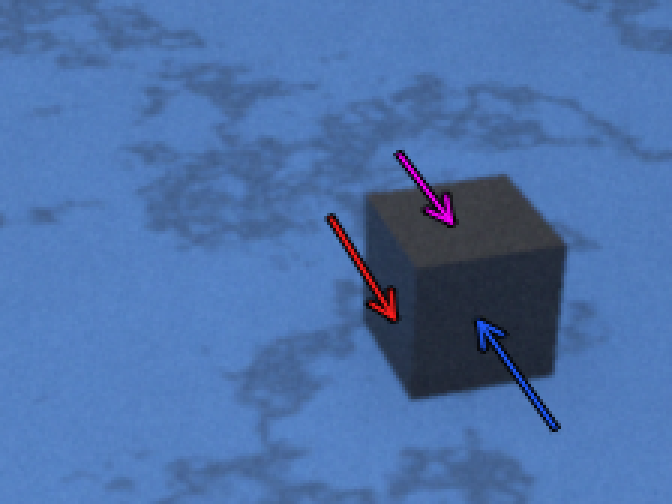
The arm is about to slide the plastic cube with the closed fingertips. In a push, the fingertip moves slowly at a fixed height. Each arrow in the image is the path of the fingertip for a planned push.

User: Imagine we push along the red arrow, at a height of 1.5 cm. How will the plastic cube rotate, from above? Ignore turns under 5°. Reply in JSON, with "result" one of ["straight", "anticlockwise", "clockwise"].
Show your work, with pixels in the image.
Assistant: The push goes from (331, 218) to (393, 317).
In the image, it goes mostly down.
The center of mass is at (459, 284). Projected to the push's height, it's at (458, 300).
The push's line passes left of the center of mass.
Pushing down, left of the center of mass, turns it counterclockwise.
Answer: {"result": "anticlockwise"}
